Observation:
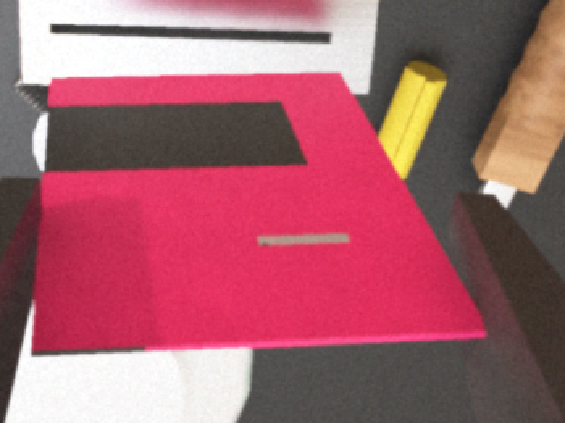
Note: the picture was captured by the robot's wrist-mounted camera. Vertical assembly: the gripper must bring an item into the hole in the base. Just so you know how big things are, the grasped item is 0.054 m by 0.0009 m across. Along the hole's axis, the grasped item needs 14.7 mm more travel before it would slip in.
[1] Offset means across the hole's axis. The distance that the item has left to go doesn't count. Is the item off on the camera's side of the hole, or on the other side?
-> the other side

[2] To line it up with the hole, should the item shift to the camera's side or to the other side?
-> the camera's side

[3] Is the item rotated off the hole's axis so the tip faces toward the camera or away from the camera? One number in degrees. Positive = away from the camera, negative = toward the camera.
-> +3

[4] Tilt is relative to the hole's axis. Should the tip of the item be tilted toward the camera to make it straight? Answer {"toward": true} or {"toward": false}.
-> {"toward": true}

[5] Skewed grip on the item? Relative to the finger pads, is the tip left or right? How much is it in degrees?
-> 7° left

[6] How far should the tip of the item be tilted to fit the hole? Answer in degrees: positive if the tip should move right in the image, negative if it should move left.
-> +6°

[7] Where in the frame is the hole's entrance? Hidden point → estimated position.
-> (190, 33)

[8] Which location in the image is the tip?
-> (196, 75)

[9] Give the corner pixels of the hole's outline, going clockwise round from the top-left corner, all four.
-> (50, 23), (331, 33), (330, 43), (50, 34)

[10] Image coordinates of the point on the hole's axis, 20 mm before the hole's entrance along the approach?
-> (188, 75)

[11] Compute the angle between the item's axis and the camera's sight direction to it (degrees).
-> 22

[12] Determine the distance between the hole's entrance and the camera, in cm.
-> 22.1 cm

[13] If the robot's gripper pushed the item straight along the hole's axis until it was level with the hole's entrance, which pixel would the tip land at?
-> (198, 45)
